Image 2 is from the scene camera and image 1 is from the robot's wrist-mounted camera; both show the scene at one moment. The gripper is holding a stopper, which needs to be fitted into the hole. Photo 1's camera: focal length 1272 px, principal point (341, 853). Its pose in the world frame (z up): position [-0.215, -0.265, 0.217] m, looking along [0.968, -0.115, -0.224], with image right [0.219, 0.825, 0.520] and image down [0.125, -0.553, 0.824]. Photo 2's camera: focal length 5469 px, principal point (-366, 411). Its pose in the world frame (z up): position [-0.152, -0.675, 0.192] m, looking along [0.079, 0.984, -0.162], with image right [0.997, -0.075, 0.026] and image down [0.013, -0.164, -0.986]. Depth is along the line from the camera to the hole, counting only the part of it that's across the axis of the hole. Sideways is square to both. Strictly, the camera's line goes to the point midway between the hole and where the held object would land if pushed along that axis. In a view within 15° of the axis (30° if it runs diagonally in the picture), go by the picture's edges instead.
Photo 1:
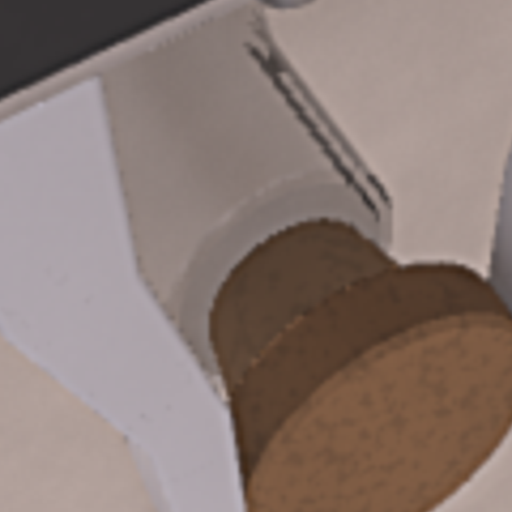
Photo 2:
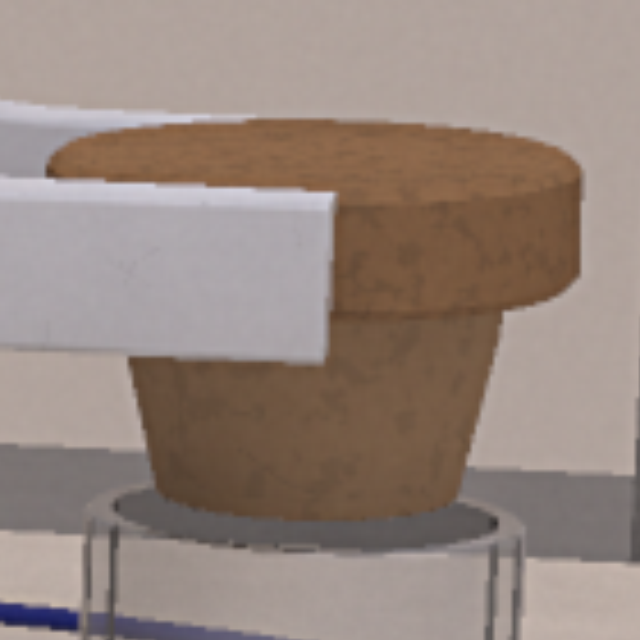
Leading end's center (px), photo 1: (289, 297)
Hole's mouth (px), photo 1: (281, 286)
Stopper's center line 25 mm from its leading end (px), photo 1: (385, 440)
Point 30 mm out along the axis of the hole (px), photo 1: (403, 459)
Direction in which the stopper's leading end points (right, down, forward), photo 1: [-0.50, -0.83, 0.25]
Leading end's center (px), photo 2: (306, 490)
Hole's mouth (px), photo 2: (304, 514)
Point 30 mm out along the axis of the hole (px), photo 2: (322, 140)
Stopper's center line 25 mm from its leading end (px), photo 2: (312, 180)
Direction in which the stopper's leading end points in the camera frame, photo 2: [0.00, 0.98, 0.19]
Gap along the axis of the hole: 1.9 mm
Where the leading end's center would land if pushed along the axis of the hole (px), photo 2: (305, 514)
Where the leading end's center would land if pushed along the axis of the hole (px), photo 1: (281, 286)
